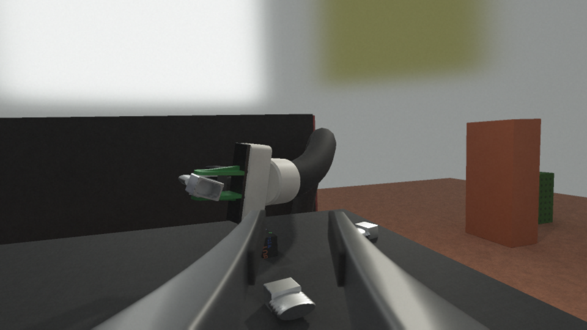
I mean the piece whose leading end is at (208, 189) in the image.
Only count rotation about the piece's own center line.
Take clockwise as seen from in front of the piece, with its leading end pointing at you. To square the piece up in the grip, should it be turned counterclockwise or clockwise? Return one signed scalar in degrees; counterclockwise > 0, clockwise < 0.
14.1
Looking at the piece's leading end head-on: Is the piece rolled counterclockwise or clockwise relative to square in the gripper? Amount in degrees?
Clockwise, 14.1°
